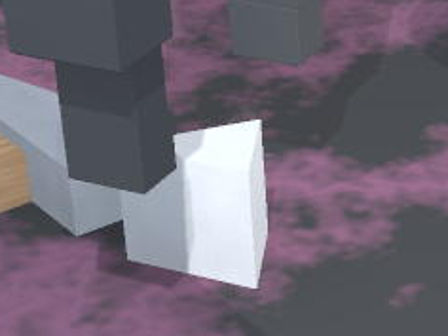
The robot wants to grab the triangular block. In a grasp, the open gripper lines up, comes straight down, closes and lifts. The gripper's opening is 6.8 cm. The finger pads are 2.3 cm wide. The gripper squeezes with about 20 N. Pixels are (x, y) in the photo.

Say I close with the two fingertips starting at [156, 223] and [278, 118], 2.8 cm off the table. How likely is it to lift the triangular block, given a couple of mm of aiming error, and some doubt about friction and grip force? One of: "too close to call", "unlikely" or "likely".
likely
